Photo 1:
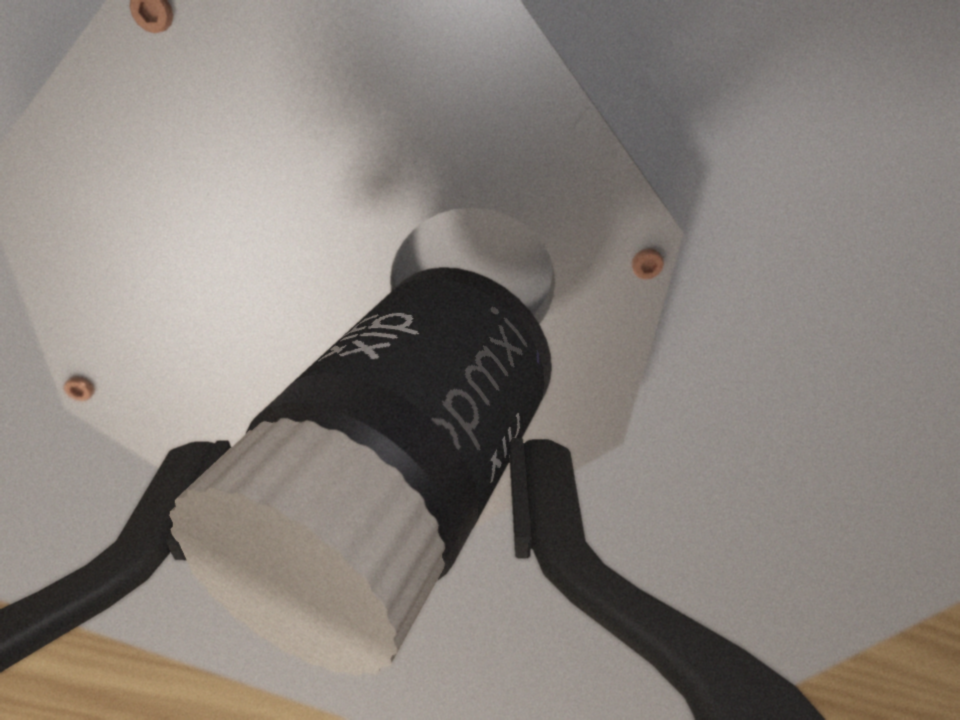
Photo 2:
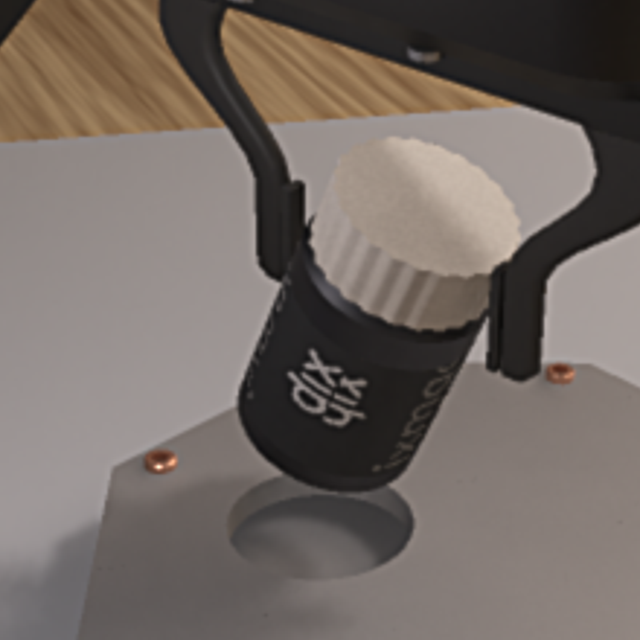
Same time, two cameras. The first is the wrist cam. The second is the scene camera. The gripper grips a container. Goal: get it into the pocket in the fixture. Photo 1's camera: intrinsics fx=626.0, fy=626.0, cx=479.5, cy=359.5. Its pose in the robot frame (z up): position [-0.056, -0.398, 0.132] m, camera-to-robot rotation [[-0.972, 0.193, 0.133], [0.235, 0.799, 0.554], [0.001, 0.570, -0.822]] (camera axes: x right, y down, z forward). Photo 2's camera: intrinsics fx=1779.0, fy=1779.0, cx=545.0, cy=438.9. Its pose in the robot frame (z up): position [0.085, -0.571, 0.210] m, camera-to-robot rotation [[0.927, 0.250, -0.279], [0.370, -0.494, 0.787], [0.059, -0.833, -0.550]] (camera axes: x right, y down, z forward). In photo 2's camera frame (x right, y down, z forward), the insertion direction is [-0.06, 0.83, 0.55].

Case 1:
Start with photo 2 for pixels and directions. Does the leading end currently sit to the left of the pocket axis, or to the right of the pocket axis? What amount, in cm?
0.09 cm right
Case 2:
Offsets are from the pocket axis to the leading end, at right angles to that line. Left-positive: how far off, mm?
-0.9 mm
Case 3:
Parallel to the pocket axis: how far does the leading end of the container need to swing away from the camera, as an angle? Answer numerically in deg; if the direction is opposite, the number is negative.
-15
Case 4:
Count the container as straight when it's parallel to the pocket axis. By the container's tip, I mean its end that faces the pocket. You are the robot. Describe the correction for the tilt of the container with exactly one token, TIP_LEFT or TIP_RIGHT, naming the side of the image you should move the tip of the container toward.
TIP_RIGHT
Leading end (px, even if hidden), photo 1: (468, 345)
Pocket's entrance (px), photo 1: (472, 286)
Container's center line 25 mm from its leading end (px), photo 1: (401, 431)
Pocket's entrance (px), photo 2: (320, 522)
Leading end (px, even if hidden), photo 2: (324, 426)
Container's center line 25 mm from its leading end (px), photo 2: (369, 331)
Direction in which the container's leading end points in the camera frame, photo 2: [-0.38, 0.63, 0.67]
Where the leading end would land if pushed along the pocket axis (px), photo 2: (325, 521)
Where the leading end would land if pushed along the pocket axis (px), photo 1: (470, 290)
